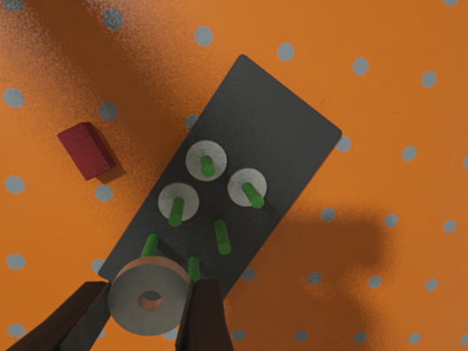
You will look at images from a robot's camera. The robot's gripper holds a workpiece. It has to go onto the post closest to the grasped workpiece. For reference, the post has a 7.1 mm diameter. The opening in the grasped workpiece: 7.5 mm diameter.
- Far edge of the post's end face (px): (173, 226)
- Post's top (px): (175, 220)
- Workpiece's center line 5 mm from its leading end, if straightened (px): (150, 300)
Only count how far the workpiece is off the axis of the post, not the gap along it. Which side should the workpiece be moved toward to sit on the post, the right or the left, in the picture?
right
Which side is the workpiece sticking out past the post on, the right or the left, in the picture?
left
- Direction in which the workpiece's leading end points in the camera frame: [-0.11, -0.20, 0.97]
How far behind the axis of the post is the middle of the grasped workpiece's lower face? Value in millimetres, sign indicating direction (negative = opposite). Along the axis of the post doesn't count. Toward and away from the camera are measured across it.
+3.6
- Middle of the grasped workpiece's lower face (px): (153, 290)
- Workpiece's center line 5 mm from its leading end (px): (150, 300)
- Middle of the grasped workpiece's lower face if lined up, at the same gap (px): (162, 282)
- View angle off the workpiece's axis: 35°
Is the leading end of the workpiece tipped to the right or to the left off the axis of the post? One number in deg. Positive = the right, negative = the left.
+1
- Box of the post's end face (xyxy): [168, 214, 181, 226]
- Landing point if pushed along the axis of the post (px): (169, 226)
